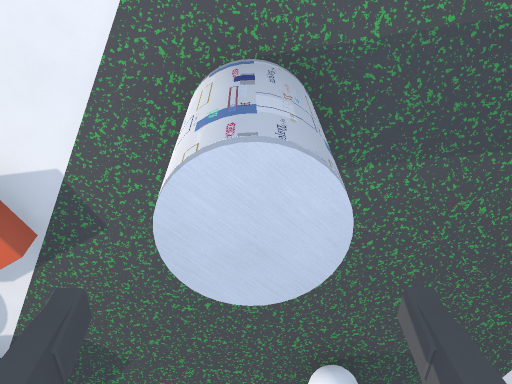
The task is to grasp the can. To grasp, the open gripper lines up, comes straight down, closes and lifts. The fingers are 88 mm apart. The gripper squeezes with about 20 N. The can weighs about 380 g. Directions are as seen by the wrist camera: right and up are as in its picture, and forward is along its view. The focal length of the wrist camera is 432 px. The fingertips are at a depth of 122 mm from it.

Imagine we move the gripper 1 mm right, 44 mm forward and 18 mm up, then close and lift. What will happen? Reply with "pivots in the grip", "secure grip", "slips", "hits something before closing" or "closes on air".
secure grip

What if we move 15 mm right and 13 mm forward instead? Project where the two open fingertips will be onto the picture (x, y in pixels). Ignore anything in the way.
(153, 293) and (434, 292)

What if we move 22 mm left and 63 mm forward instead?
(95, 265) and (300, 264)

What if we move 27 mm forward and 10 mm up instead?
(119, 253) and (374, 252)

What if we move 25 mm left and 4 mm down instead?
(2, 316) and (313, 315)

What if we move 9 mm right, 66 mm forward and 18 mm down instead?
(168, 306) and (369, 305)
